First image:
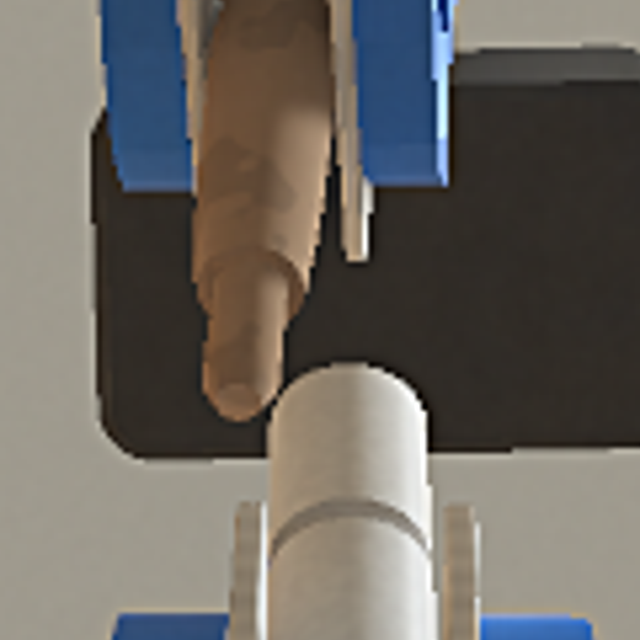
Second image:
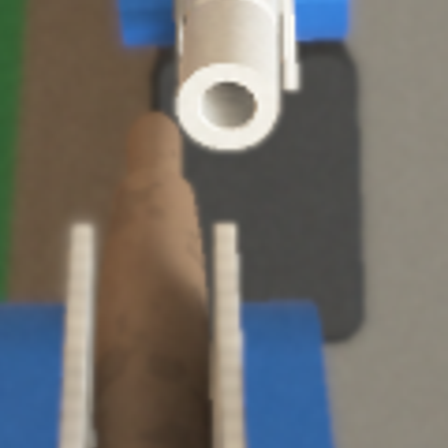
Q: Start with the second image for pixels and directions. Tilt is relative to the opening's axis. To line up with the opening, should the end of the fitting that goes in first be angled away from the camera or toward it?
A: away
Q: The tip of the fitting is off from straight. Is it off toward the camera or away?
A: toward
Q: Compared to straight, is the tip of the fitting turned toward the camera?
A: Yes
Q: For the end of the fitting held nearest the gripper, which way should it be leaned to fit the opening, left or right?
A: left
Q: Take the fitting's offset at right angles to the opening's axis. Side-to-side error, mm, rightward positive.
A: -4.9 mm
